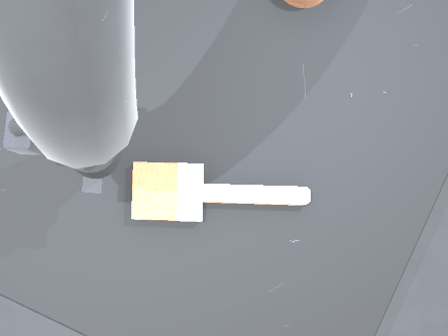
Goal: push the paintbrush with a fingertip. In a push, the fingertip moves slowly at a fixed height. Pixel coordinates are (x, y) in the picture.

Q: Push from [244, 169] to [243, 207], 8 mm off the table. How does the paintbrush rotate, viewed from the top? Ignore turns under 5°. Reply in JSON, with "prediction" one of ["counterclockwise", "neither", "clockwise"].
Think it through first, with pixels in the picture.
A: In the picture, it goes mostly down.
The center of mass is at [199, 193].
The push's line passes right of the center of mass.
Pushing down, right of the center of mass, turns it clockwise.
Answer: {"prediction": "clockwise"}
